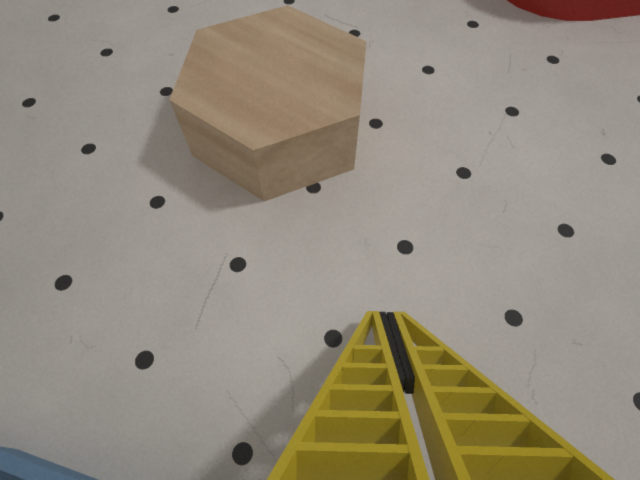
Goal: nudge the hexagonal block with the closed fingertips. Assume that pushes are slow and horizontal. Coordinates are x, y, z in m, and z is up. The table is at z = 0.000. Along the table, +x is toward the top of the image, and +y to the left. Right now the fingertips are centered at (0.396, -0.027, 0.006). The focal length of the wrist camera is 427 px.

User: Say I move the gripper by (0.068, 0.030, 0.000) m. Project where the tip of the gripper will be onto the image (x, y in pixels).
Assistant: (294, 147)

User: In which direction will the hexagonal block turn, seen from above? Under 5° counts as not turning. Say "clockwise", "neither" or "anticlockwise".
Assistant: neither
